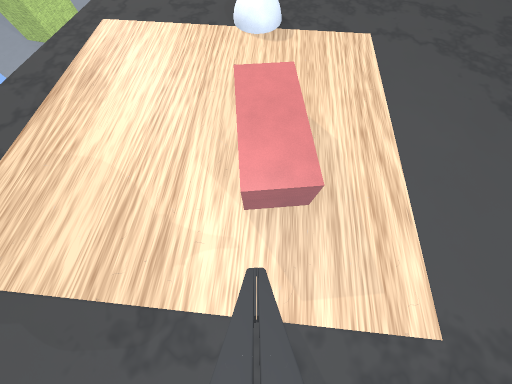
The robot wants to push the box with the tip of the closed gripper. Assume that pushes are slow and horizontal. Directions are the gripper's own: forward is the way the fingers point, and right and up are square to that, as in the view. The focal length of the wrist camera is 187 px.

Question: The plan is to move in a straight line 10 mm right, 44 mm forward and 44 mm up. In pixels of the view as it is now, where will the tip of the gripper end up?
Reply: [268, 178]

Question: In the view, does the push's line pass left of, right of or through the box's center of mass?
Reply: Through it

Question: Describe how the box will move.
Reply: It slides along with almost no turn.
